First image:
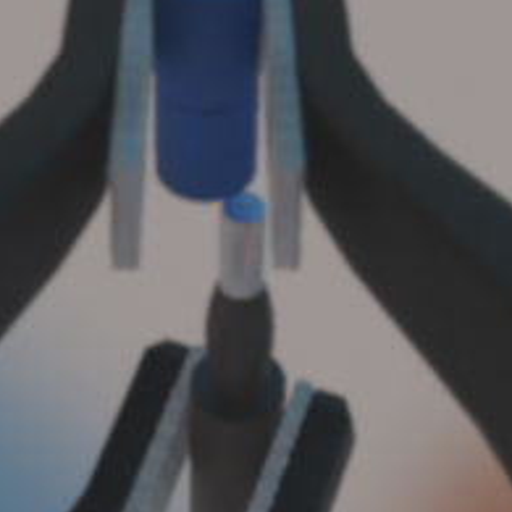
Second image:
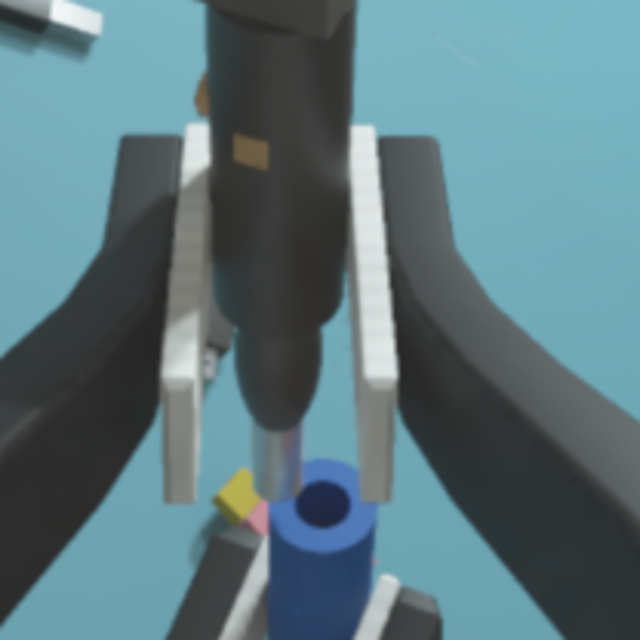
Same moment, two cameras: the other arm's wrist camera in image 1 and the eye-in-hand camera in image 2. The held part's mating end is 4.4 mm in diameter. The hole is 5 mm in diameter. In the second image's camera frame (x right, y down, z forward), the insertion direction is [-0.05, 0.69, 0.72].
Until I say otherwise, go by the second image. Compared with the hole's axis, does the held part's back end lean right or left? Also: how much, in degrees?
0°

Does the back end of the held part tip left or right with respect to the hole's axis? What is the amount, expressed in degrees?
0°

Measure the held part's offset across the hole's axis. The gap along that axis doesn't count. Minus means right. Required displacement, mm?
-4 mm

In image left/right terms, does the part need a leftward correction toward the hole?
No

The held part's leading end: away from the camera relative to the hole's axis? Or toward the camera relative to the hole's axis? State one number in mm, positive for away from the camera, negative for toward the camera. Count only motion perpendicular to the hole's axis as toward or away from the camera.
0

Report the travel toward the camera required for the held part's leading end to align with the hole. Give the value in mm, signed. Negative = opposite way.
0
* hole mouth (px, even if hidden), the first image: (205, 165)
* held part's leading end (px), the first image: (243, 207)
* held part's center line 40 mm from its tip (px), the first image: (235, 464)
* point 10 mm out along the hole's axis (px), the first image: (205, 239)
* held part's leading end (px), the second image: (277, 482)
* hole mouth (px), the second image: (322, 504)
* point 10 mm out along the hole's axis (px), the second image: (325, 437)
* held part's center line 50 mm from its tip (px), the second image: (280, 59)
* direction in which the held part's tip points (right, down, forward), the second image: [-0.05, 0.69, 0.72]
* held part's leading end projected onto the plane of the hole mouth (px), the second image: (277, 507)
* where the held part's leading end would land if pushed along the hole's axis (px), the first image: (244, 179)
